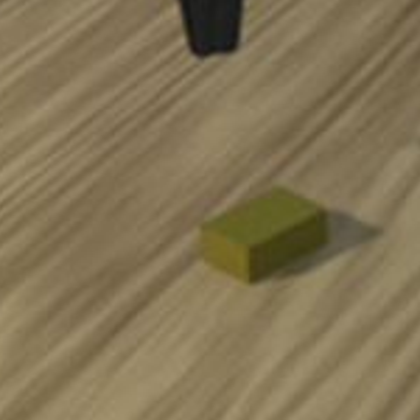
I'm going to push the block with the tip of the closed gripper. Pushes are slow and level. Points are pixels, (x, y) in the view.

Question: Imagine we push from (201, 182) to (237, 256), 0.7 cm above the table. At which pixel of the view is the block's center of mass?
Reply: (264, 234)

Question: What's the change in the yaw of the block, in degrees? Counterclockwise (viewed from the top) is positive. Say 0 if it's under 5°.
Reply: 38
